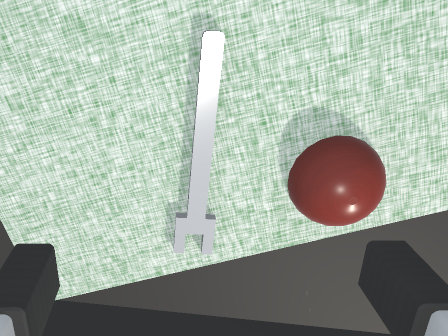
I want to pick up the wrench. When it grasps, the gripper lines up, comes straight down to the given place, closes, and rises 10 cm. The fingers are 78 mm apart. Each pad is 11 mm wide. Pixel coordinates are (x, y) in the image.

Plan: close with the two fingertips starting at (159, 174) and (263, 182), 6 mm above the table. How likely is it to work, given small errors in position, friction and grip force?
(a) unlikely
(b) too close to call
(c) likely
b
